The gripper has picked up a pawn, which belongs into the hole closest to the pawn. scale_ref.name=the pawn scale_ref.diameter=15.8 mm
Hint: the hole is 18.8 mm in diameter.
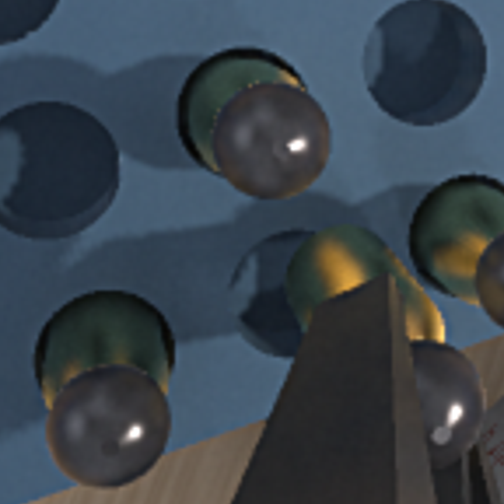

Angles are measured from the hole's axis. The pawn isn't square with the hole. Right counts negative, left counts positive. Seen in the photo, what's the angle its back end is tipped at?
-2°
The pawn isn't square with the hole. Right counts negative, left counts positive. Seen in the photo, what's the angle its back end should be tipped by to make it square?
2°
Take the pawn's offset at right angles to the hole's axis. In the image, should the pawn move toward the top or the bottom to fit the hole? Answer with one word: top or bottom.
bottom
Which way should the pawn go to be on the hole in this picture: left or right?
left
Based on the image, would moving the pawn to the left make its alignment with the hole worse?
No
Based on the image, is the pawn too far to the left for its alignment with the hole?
No
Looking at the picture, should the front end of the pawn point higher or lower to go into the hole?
lower
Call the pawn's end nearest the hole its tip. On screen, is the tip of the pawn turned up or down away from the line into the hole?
up
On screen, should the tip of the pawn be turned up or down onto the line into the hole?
down
